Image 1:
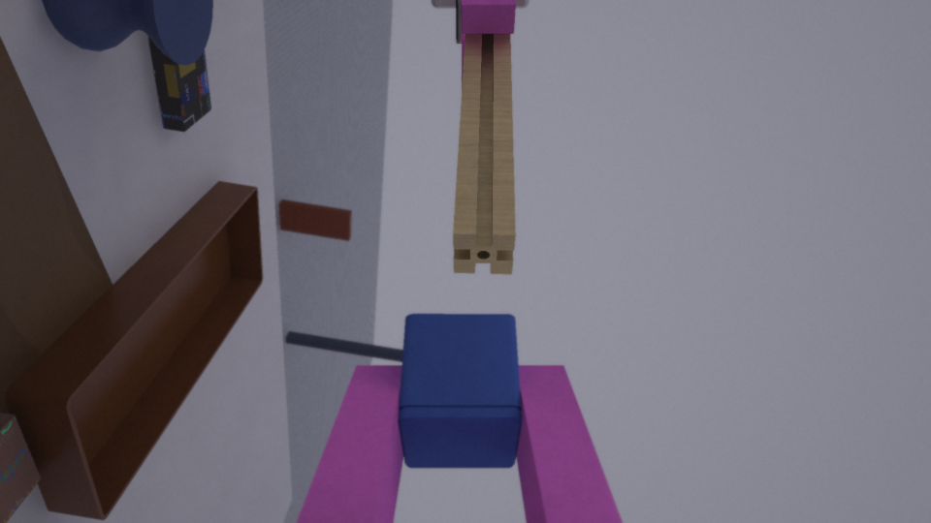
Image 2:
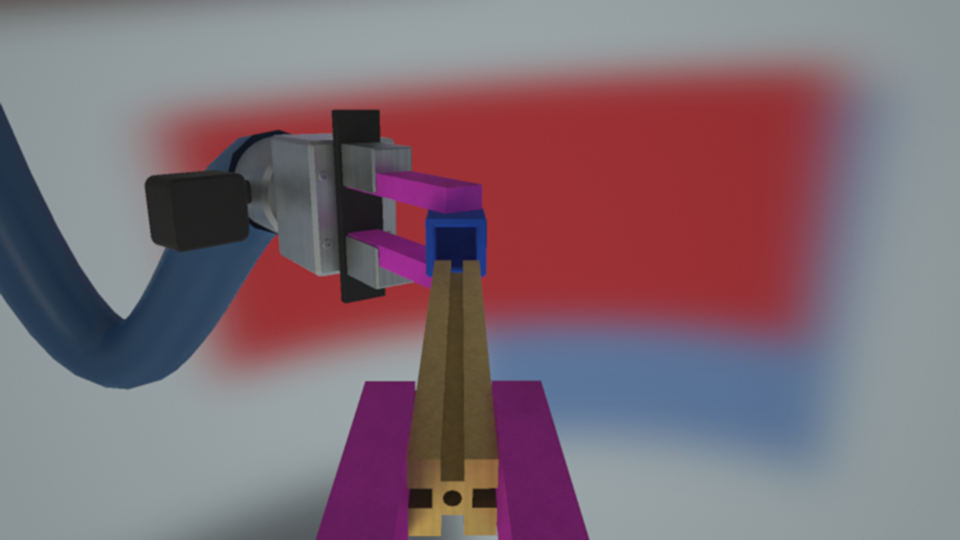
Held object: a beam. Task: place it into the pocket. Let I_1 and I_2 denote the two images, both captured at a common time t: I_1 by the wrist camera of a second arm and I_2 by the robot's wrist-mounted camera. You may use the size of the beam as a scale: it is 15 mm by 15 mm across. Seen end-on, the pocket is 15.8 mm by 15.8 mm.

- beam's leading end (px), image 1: (483, 255)
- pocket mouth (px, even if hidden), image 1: (460, 342)
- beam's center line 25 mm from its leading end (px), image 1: (484, 185)
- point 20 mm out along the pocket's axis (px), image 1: (460, 272)
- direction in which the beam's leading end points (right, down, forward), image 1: [-0.03, 0.77, -0.64]
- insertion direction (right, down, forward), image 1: [0.00, 0.76, -0.64]
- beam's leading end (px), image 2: (456, 281)
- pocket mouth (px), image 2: (456, 247)
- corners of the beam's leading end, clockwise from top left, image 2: (434, 260), (479, 260), (478, 302), (434, 302)
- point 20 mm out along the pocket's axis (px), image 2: (456, 261)
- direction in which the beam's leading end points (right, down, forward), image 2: [-0.03, -0.30, 0.95]
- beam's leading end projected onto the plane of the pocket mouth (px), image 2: (456, 262)
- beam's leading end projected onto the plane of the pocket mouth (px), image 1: (486, 343)
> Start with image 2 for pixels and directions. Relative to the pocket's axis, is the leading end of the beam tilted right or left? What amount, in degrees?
1 deg right
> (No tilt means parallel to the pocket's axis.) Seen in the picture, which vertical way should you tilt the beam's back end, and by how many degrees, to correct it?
Up, 2°
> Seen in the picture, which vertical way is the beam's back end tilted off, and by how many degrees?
Down, 2°
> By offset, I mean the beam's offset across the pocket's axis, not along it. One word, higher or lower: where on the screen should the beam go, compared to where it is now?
higher
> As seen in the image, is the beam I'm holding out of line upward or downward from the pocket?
downward
